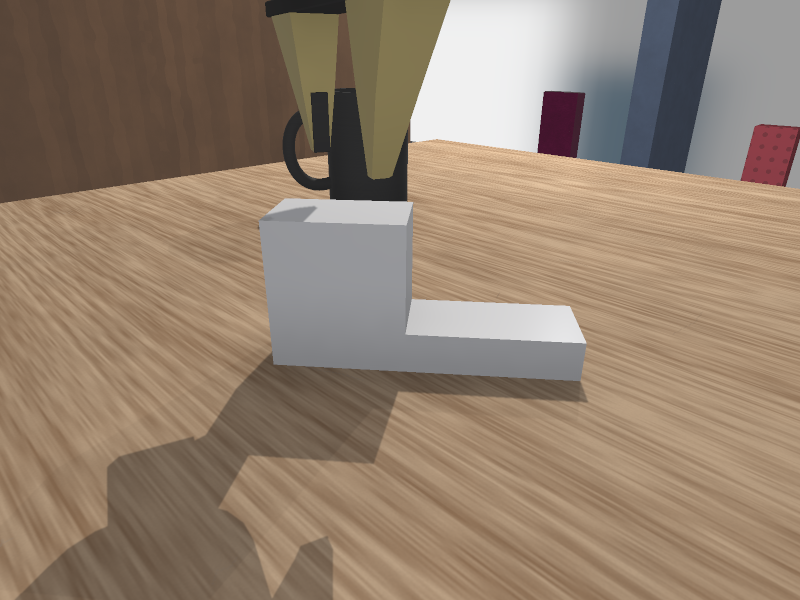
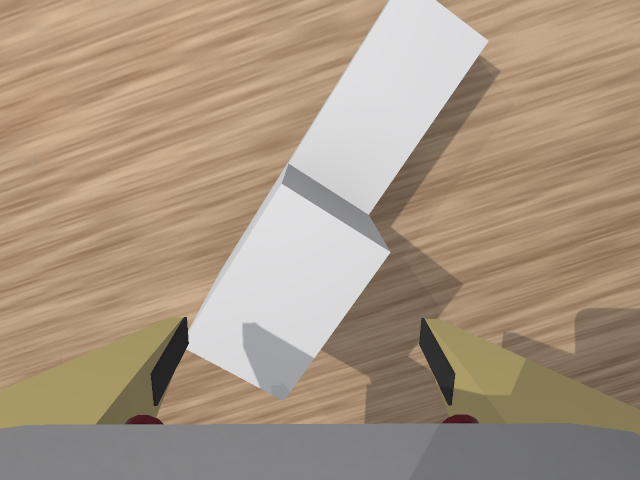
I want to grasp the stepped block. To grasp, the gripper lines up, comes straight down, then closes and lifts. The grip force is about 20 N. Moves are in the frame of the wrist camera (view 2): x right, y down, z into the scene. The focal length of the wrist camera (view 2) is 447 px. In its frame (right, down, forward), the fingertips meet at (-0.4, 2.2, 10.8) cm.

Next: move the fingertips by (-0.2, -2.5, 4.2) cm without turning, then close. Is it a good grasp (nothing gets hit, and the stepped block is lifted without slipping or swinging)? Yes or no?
Yes

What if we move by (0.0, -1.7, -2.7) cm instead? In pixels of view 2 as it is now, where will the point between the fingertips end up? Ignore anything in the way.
(299, 266)
